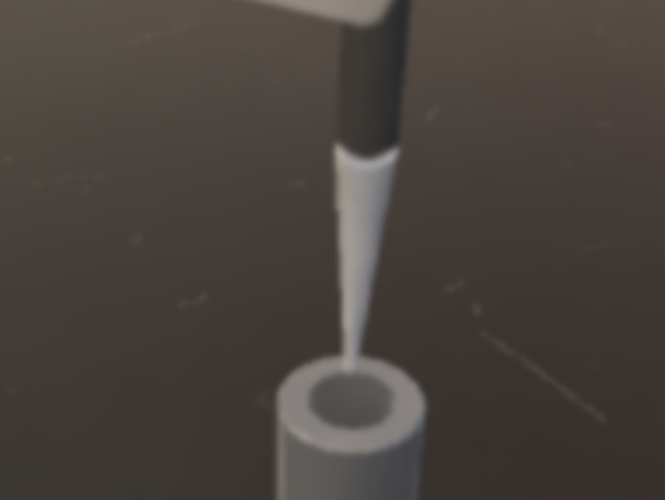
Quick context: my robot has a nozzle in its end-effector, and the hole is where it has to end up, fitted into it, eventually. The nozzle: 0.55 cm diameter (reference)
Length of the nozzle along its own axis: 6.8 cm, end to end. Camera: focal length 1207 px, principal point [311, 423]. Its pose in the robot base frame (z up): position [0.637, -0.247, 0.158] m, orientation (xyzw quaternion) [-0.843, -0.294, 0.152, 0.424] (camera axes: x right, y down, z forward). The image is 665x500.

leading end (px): [350, 368]
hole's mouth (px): [351, 399]
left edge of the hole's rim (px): [307, 397]
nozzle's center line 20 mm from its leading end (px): [361, 224]
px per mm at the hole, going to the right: 9.6
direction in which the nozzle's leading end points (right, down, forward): [-0.02, 0.65, 0.76]
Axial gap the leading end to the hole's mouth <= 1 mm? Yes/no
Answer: yes
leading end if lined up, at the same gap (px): [351, 398]
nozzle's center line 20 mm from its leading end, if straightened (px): [358, 207]
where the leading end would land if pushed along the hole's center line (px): [350, 370]
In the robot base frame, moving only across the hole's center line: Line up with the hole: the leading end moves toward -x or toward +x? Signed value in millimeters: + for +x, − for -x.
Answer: 3.0
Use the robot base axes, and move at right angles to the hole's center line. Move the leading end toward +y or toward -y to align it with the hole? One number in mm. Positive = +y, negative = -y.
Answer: -3.9
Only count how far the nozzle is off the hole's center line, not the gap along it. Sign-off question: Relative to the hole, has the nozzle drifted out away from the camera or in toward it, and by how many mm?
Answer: Out away from the camera, 4.9 mm
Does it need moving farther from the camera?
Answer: No.
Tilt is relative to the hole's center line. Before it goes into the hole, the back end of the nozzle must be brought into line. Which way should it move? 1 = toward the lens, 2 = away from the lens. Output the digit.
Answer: 2
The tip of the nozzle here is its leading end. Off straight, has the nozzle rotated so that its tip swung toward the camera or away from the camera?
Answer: Away from the camera
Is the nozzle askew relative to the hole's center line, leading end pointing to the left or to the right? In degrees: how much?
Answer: left, 1 degree
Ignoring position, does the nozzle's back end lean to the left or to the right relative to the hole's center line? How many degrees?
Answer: right, 1 degree
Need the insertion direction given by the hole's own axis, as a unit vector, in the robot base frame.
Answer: [-0.08, 0.06, -1.00]
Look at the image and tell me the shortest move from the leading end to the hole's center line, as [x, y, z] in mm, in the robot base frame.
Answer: [3.0, -3.9, -0.5]
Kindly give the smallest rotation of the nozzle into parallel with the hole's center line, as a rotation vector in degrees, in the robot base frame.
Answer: [-6, -5, 0]
